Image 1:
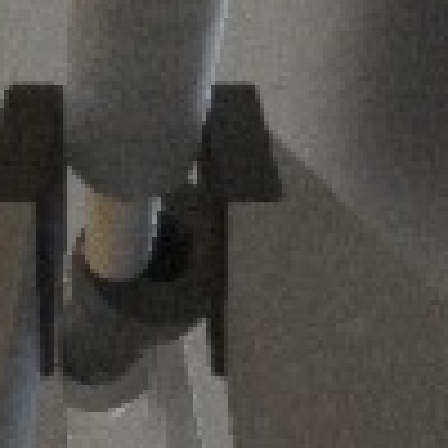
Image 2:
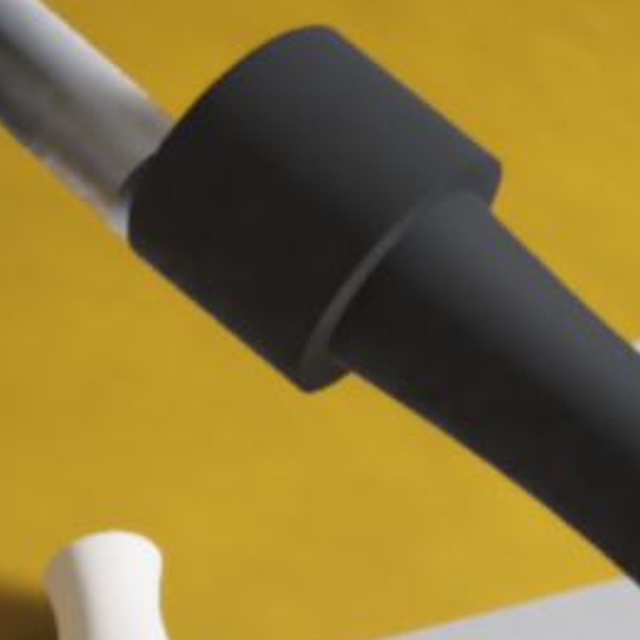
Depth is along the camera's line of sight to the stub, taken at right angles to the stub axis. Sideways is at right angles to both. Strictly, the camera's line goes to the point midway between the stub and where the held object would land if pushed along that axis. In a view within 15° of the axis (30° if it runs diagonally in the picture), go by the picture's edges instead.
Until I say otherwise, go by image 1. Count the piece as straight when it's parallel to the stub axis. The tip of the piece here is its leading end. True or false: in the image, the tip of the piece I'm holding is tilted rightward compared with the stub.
True
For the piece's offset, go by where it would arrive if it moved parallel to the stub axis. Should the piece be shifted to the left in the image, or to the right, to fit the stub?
It should be shifted to the left.
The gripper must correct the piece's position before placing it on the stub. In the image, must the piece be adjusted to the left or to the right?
To the left
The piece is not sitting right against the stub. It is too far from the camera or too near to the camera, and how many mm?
Too far from the camera, by 2.1 mm.
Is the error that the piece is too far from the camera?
Yes
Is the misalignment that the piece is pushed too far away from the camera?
Yes
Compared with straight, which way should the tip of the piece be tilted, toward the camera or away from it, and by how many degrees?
Away from the camera, 12°
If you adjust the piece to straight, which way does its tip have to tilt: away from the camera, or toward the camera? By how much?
Away from the camera, 12 degrees
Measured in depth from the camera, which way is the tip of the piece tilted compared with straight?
Toward the camera
